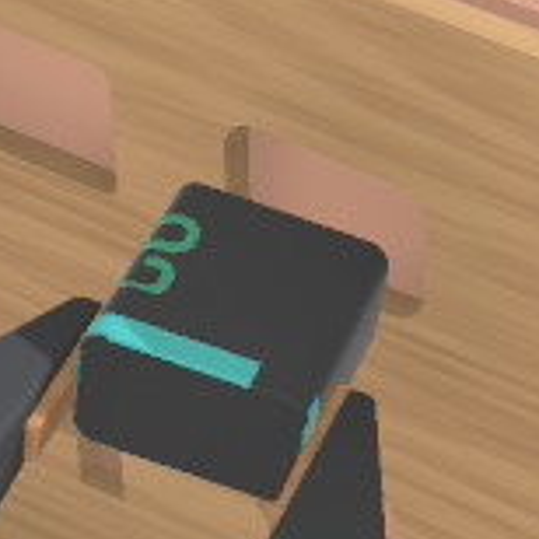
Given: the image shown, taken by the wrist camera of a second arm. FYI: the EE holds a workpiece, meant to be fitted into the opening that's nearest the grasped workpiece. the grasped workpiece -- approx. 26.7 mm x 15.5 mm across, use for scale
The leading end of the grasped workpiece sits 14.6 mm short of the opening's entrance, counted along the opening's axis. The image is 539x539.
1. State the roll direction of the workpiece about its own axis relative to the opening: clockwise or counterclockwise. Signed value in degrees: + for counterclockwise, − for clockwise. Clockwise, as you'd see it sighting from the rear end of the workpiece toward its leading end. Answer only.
-9

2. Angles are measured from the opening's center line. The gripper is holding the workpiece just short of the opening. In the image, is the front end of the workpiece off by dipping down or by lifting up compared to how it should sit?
up

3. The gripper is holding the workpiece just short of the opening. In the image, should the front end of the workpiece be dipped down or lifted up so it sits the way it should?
down

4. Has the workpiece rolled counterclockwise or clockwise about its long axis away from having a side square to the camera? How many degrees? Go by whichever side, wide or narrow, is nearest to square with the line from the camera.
Counterclockwise, 16°

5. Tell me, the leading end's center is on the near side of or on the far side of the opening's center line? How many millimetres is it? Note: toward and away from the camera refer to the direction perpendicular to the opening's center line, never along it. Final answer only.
Near side, 4.7 mm

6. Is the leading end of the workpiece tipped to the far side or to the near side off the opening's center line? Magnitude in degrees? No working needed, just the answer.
Far side, 12°

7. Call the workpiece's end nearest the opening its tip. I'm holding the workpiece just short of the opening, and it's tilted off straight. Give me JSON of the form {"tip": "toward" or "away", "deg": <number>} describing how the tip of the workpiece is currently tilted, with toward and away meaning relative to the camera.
{"tip": "away", "deg": 12}

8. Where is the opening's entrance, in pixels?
(323, 222)

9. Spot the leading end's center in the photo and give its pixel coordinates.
(278, 264)

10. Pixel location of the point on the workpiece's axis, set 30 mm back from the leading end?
(197, 406)

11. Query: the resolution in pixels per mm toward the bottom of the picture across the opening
8.2

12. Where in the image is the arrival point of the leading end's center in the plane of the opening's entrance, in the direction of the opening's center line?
(346, 210)
